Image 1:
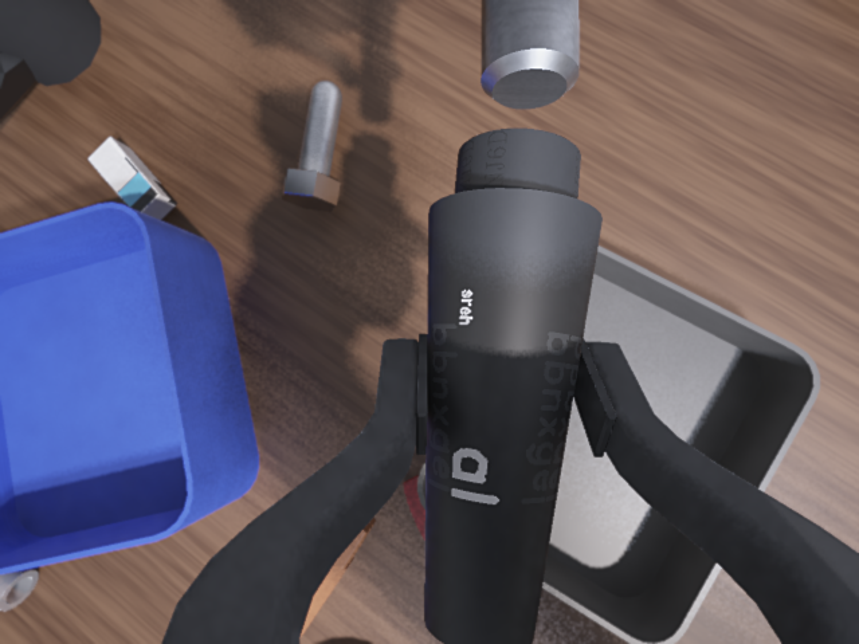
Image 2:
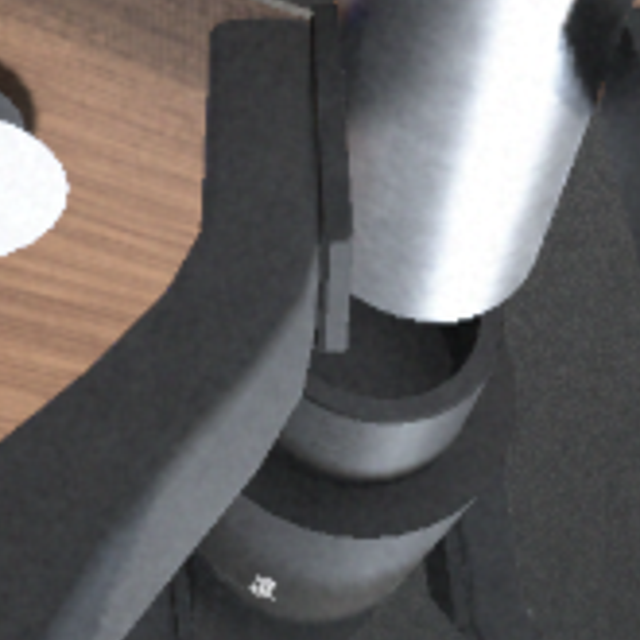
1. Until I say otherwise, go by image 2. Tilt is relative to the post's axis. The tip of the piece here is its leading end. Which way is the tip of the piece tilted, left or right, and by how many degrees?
Right, 4 degrees
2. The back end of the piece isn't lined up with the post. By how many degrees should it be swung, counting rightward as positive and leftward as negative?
+4°
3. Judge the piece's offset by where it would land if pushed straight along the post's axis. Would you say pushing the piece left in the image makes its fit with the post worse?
Yes
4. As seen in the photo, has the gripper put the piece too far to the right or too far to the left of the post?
It has put it too far to the left.
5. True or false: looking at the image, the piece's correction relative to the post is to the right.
True
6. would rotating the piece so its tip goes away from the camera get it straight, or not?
no
